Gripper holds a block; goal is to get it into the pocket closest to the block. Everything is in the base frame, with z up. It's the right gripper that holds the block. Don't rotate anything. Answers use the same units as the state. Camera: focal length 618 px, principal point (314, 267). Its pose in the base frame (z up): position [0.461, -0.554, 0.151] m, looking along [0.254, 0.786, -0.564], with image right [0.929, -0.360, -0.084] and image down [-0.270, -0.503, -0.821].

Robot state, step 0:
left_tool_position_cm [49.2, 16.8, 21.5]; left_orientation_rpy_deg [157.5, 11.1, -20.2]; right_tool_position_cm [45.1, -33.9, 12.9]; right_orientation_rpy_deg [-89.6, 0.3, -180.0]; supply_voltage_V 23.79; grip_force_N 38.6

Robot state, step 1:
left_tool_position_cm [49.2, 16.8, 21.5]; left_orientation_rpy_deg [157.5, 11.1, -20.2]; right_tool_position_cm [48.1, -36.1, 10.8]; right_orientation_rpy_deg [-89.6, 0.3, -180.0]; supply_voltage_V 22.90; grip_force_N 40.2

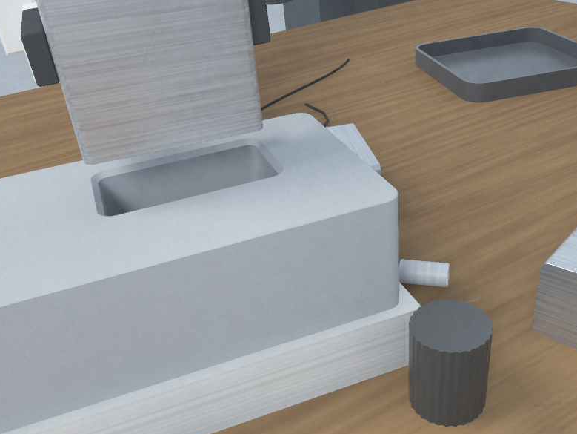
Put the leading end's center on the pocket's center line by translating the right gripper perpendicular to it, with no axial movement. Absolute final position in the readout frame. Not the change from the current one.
[48.3, -36.2, 10.8]
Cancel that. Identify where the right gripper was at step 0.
[45.1, -33.9, 12.9]
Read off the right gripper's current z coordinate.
10.8
